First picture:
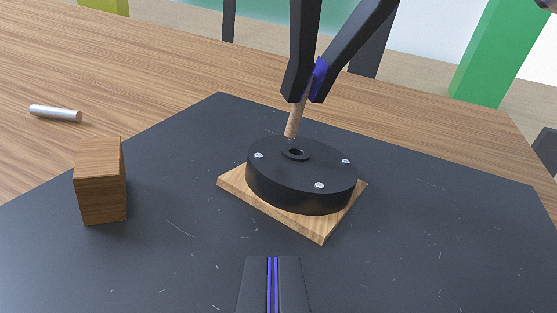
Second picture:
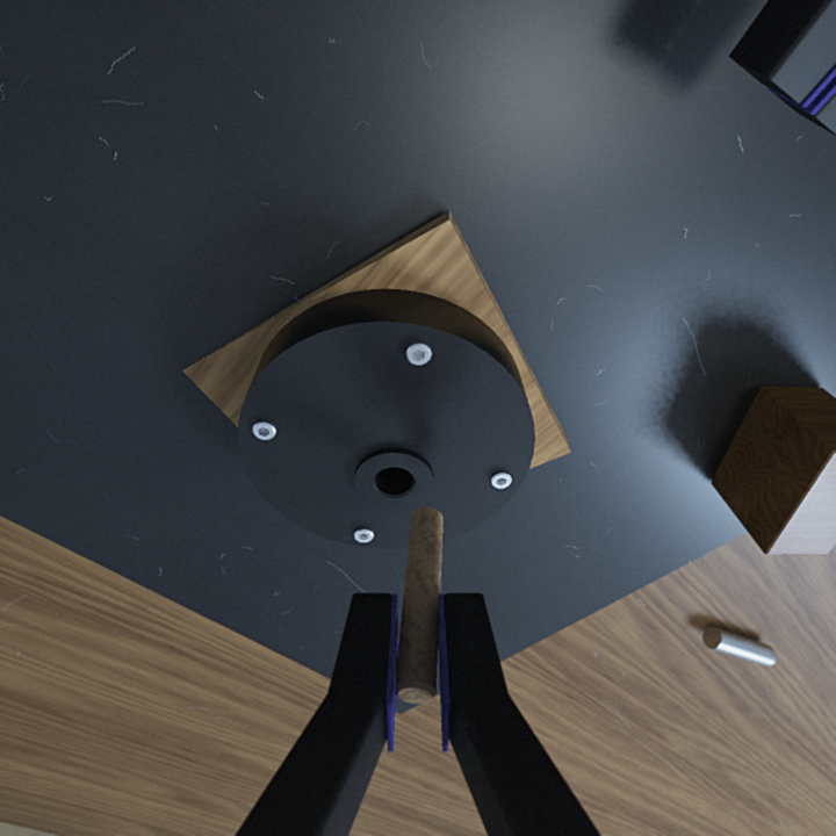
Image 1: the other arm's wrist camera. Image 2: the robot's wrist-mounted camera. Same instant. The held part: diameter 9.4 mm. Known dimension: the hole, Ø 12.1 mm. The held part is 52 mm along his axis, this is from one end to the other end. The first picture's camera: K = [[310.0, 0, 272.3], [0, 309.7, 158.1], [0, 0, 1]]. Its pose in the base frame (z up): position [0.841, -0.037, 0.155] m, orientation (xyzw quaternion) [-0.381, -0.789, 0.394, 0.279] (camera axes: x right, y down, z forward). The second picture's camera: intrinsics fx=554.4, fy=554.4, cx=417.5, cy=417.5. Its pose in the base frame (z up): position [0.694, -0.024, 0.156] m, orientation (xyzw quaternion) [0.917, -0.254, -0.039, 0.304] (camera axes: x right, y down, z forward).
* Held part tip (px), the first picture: (289, 136)
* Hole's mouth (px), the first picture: (296, 151)
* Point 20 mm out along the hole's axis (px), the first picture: (301, 129)
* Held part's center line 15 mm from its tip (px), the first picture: (294, 119)
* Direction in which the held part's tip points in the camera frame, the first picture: [-0.25, 0.87, 0.42]
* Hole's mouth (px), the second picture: (393, 482)
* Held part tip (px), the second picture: (427, 515)
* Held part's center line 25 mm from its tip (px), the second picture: (422, 589)
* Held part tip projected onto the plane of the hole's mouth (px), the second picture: (425, 482)
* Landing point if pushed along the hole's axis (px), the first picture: (285, 152)
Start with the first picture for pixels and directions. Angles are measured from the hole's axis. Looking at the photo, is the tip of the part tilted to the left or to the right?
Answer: To the left.
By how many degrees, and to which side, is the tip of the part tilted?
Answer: 3° to the left
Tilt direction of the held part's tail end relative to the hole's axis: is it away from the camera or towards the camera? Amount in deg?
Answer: 4° away
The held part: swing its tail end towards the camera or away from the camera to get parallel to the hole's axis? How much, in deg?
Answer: 4° towards
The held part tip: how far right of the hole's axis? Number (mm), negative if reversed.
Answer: -8
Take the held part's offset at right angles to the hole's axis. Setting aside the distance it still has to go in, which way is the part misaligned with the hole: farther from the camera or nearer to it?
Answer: Nearer
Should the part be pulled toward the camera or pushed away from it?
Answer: pushed
